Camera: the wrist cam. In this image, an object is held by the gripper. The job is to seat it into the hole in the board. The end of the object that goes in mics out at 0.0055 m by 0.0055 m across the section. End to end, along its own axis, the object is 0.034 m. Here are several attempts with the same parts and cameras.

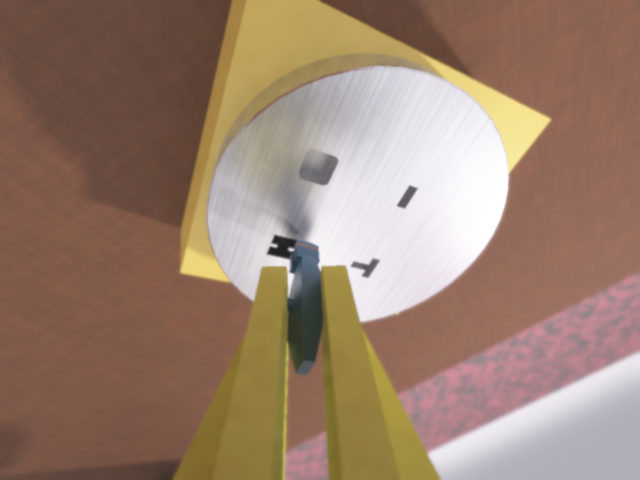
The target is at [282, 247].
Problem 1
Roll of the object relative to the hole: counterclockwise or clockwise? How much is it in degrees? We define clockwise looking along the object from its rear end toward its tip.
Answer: Counterclockwise, 2°
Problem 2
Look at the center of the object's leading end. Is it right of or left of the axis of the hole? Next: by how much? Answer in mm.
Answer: Right, 5.3 mm
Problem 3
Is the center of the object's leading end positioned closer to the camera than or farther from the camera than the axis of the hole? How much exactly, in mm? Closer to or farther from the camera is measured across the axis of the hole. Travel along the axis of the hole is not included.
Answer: Closer, 1.3 mm
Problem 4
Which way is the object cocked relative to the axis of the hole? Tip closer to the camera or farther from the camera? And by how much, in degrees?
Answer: Farther, 2°
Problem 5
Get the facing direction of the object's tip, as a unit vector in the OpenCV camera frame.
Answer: [-0.04, -0.59, 0.81]

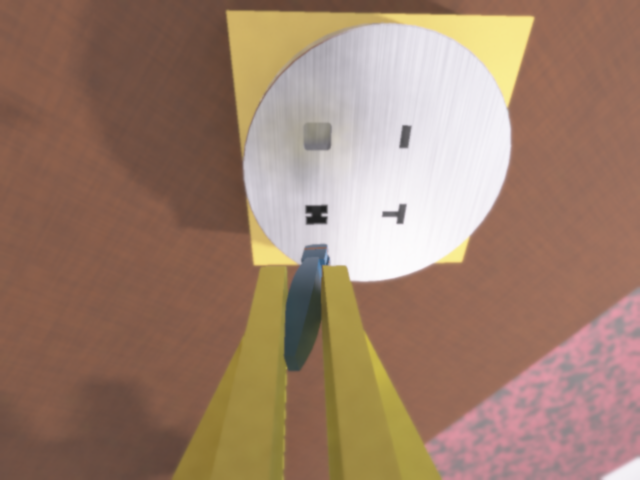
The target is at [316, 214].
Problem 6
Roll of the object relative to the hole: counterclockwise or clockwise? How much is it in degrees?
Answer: Counterclockwise, 10°
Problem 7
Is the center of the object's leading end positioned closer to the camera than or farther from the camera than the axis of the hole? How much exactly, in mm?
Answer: Closer, 1.2 mm
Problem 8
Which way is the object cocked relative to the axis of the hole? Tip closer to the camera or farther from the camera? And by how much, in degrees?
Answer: Farther, 1°
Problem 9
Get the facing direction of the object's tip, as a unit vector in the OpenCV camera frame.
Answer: [0.13, -0.54, 0.83]

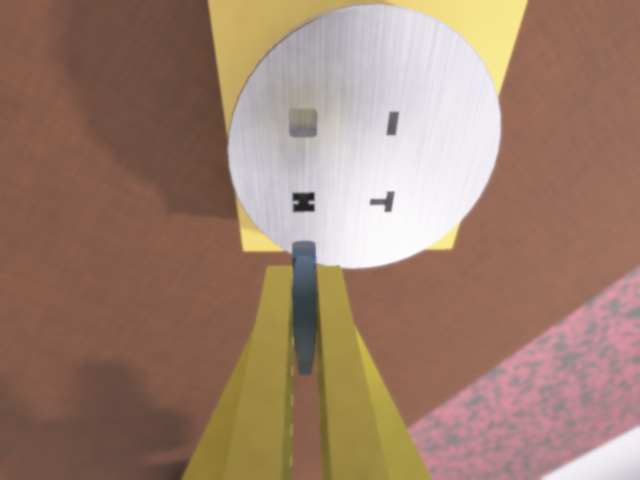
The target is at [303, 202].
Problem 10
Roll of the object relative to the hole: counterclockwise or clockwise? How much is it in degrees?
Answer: 0°
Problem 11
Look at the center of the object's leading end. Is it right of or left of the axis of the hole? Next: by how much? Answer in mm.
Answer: Left, 0.1 mm
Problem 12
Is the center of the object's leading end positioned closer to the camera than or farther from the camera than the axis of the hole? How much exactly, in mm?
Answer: Farther, 0.3 mm
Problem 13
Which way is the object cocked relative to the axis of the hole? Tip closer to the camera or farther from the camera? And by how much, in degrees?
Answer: 0°
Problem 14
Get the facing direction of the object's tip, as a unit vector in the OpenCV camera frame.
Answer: [-0.04, -0.59, 0.81]

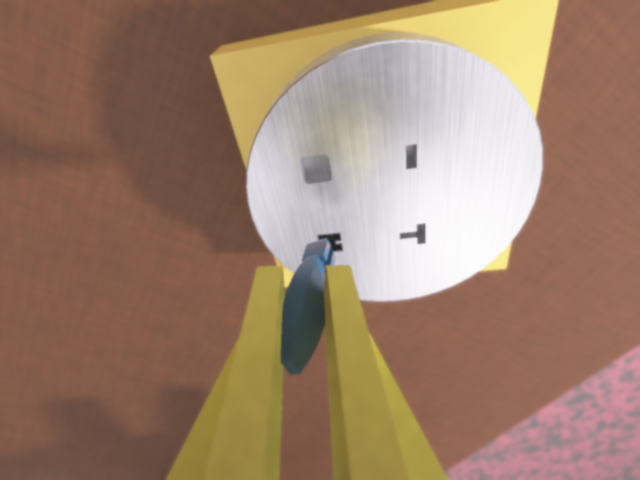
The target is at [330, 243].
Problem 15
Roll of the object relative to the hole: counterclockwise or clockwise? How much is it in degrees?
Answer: Counterclockwise, 13°
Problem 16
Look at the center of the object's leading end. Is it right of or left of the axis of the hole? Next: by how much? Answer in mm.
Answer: Left, 1.9 mm
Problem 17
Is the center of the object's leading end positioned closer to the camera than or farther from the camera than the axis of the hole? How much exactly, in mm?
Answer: Closer, 8.6 mm
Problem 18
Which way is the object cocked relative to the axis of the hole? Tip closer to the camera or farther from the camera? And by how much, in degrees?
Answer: Closer, 1°
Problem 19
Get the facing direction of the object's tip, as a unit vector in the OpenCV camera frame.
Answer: [0.17, -0.60, 0.78]

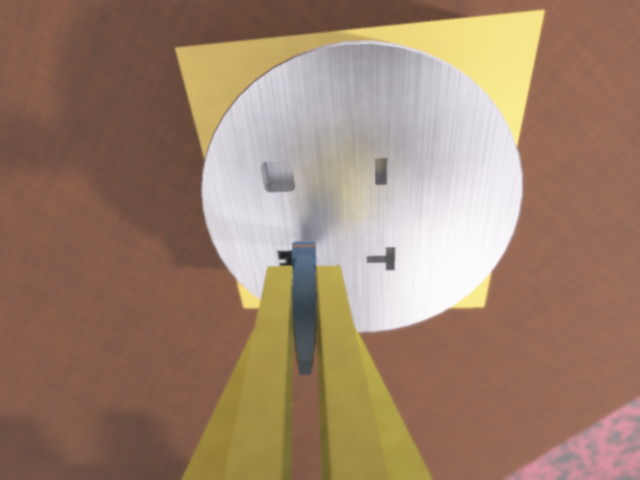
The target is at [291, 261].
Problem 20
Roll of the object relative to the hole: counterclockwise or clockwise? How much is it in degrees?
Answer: Clockwise, 6°
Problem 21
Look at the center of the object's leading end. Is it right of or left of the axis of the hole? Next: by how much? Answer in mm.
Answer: Right, 2.1 mm
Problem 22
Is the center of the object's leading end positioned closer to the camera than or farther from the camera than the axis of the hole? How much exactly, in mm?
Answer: Closer, 7.1 mm
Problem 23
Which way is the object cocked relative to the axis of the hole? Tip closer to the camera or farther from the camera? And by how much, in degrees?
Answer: Closer, 3°
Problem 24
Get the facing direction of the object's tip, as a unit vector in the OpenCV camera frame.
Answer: [-0.04, -0.59, 0.81]

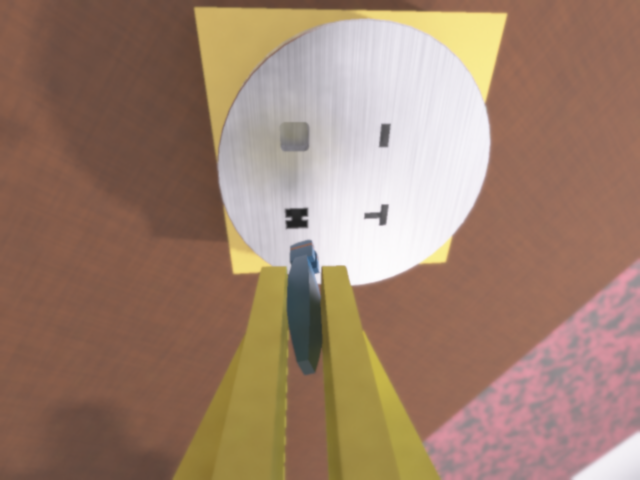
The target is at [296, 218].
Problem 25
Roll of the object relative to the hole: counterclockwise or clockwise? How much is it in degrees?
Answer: Counterclockwise, 18°
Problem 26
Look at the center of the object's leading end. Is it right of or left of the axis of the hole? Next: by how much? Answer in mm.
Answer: Right, 1.2 mm
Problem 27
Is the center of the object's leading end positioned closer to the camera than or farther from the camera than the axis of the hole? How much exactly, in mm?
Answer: Closer, 0.8 mm
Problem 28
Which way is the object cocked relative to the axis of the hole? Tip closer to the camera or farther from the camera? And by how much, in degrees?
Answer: Closer, 4°
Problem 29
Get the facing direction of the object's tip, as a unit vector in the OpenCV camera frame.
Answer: [-0.04, -0.59, 0.81]

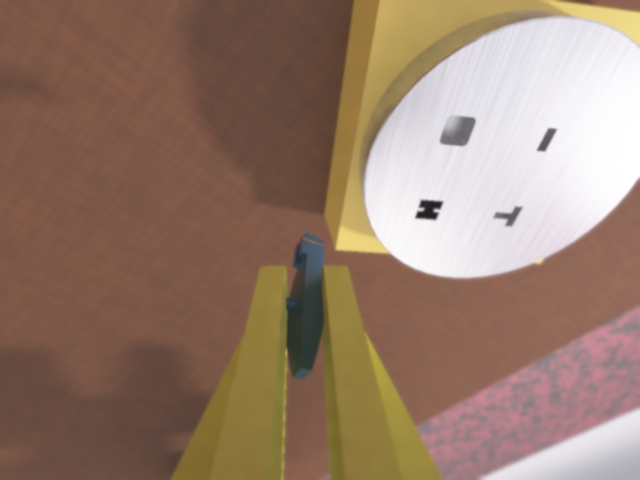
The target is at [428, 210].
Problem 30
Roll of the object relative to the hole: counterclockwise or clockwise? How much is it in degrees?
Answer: Clockwise, 19°
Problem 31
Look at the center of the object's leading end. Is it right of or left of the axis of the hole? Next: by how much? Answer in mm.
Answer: Left, 32.2 mm
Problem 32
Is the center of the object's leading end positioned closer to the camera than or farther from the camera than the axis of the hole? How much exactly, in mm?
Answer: Closer, 12.5 mm
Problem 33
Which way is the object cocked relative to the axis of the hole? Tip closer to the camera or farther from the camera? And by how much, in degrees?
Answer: Closer, 4°
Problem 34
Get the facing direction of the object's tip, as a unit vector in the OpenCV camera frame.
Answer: [0.02, -0.69, 0.72]
